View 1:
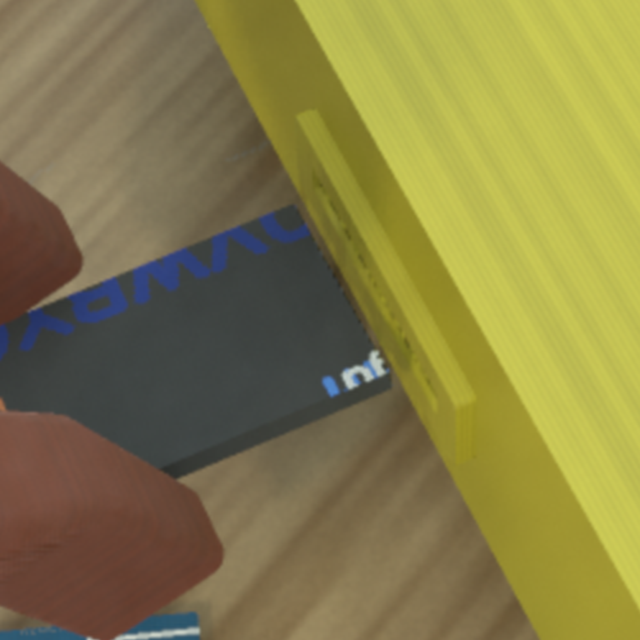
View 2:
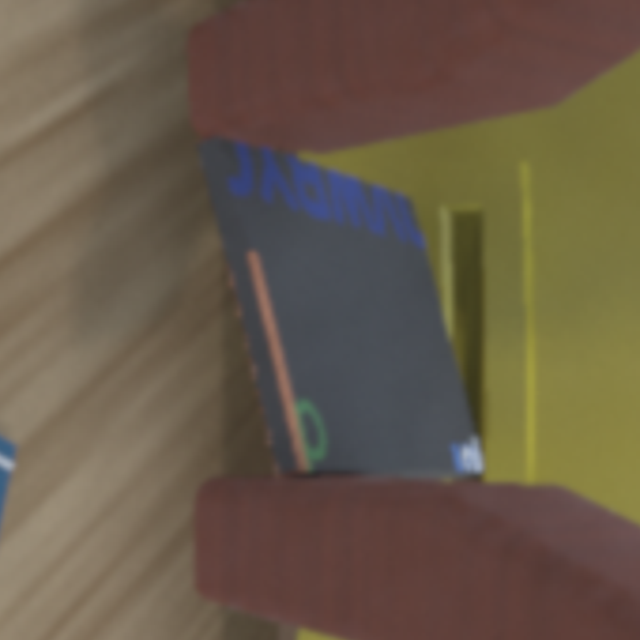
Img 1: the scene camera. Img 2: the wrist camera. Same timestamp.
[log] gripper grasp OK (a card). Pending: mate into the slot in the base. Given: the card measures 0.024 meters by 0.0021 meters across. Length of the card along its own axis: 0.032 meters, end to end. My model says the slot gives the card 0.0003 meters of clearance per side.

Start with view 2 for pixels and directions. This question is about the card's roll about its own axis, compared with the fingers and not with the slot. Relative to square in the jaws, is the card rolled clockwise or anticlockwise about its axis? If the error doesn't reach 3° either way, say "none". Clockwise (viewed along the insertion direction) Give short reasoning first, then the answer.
Across its leading end, its midline runs from (402, 202) to (473, 474)
Square in the fingers, that would run from (436, 194) to (437, 479)
So it's rolled about 16° anticlockwise
So: anticlockwise
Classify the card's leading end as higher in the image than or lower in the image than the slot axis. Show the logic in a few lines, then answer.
Leading end at (438, 335), slot at (465, 355)
Gap along the axis ≈ 2.2 mm
Pushed straight in, it lands at (447, 337)
Its miss has a component of 16.6 px toward the top of the picture
Scale that way ≈ 11.81 px/mm
Offset = 16.6 / 11.81 = 1.4 mm
So: higher
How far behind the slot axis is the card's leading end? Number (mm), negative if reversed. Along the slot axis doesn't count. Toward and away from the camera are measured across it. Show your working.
View 2: leading end at (438, 335), slot at (465, 355)
View 1: leading end at (342, 292), slot at (372, 288)
Let g be the gap along the axis, d the offset away from view 2's camera, and s the offset downward in view 2
s ≈ -1.4 mm
In view 2 it looks 2.4 mm out along the axis: 0.33 g + 0.94 d + 0.01 s = 2.4
In view 1 it looks 2.6 mm out along the axis: 0.98 g + 0.19 d - 0.07 s = 2.6
Solving: g = 2.2 mm, d = 1.8 mm
So: 1.8
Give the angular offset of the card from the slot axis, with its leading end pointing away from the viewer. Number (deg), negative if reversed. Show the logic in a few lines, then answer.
Leading end at (438, 335)
30 mm back along its center line: (263, 303)
If it were straight, that would be at (287, 316)
The difference has a component of 25.9 px away from the viewer
At about 13.09 px/mm, that's 25.9 / 13.09 = 2.0 mm
Its tail end leans asin(2.0 / 30) = 4° that way, so its leading end points toward the viewer
So: -4
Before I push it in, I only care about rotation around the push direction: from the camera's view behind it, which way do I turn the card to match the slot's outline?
Clockwise
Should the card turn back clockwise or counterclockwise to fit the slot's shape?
clockwise
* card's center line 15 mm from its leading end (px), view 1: (186, 357)
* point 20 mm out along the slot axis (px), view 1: (163, 374)
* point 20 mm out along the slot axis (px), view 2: (378, 347)
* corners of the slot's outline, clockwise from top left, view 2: (447, 211), (476, 209), (479, 502), (450, 501)
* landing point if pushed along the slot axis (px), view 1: (365, 283)
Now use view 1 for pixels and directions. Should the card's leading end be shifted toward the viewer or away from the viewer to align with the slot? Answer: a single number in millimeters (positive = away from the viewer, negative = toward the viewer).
-2.2
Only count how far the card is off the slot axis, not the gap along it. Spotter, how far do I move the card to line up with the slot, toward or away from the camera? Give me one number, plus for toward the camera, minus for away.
+2.2 mm
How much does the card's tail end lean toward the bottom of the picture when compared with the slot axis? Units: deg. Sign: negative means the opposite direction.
0
